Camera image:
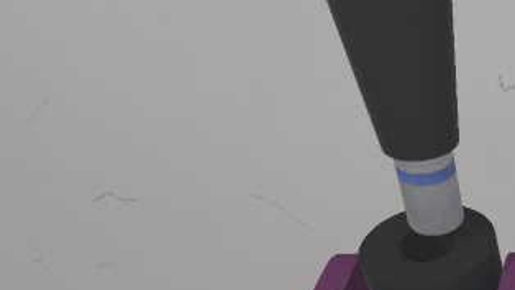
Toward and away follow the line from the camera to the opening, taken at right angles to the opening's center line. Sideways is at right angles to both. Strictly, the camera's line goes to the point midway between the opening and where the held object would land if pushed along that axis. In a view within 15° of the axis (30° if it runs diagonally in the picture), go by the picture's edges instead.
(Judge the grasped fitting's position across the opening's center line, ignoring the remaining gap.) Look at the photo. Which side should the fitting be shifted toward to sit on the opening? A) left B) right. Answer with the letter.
A

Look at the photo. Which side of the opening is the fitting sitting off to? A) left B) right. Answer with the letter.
B

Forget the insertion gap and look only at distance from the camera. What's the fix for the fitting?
Move it toward the camera.

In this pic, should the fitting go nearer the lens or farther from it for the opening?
Nearer

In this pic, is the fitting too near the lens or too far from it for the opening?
Too far

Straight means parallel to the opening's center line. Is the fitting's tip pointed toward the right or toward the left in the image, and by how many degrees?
Toward the left, 3°
